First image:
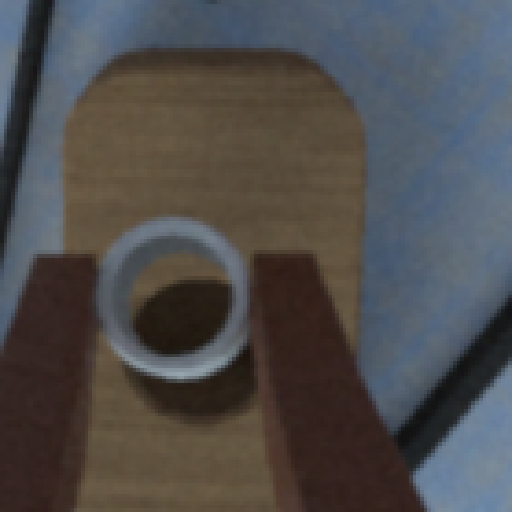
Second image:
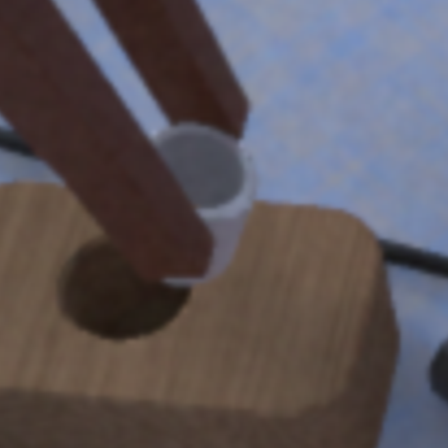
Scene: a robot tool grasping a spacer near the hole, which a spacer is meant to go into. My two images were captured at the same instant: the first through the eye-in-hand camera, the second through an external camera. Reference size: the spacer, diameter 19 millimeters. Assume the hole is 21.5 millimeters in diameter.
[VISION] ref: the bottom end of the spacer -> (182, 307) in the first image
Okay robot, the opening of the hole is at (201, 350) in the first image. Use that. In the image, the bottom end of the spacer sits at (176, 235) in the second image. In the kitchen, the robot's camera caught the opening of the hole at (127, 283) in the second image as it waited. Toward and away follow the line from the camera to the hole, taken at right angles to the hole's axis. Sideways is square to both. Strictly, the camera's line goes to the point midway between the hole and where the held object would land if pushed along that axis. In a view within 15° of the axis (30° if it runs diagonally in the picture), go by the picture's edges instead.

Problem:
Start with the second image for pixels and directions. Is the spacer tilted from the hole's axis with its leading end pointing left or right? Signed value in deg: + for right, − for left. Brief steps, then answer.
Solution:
Leading end at (176, 235)
10 mm back along its center line: (188, 200)
If it were straight, that would be at (163, 198)
The difference has a component of 22.8 px right
At about 6.41 px/mm, that's 22.8 / 6.41 = 3.6 mm
Its rear end leans asin(3.6 / 10) = 21° that way, so its leading end points left
So: -21
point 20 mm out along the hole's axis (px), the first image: (200, 402)
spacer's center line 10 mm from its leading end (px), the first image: (177, 301)
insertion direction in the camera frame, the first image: [0.01, -0.25, 0.97]
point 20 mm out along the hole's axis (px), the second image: (98, 210)
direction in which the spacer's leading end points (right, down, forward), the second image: [-0.37, 0.51, 0.78]
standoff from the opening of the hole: 11.3 mm
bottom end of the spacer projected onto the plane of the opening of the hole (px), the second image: (190, 276)
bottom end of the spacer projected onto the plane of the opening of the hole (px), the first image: (184, 283)
